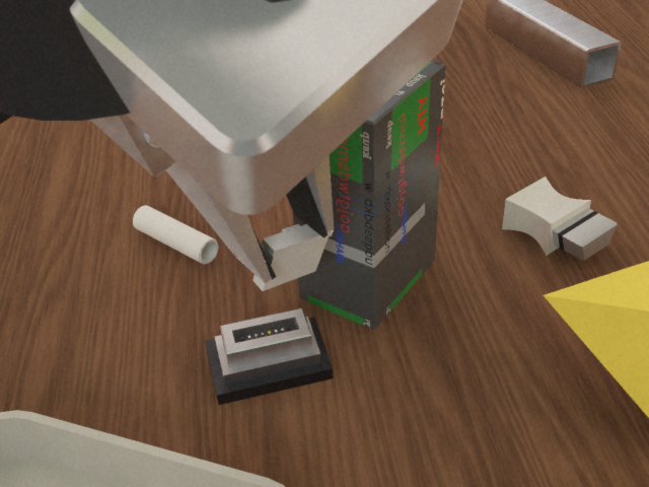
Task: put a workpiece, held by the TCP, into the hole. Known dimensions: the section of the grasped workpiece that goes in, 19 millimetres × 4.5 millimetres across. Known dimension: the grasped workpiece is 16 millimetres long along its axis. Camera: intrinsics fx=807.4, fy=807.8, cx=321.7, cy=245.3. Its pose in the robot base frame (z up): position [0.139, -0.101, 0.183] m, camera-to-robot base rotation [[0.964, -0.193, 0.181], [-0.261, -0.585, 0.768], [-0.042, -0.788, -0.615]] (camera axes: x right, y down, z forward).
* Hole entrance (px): (265, 329)
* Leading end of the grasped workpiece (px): (284, 276)
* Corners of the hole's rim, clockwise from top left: (231, 330), (295, 316), (299, 329), (235, 343)
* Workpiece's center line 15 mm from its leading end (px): (298, 236)
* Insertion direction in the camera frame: [0.01, 0.70, 0.72]
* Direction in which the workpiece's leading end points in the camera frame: [-0.27, 0.72, 0.64]
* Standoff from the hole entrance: 2.24 cm
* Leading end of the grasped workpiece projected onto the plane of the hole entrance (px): (287, 327)
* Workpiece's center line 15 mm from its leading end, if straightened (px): (282, 238)
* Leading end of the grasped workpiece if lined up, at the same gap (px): (261, 279)

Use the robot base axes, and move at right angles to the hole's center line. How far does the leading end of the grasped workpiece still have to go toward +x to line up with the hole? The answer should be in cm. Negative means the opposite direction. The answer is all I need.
-0.65

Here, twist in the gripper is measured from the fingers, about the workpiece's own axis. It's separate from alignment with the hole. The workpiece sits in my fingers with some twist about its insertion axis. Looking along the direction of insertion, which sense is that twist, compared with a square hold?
Clockwise

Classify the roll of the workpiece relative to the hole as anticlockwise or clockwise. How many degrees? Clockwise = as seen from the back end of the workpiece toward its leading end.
Anticlockwise, 23°

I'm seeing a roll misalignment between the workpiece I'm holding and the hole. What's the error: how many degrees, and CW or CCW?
23° CCW

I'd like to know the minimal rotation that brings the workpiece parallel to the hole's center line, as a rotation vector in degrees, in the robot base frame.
[0, -16, -2]

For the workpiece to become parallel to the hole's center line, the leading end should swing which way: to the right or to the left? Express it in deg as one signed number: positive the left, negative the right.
-16

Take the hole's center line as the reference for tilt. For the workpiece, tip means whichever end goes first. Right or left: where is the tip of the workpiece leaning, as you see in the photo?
left

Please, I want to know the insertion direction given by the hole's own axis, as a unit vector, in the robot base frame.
[0.00, 0.14, -0.99]

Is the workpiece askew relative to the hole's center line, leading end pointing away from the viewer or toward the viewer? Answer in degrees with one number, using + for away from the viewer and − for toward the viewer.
-2
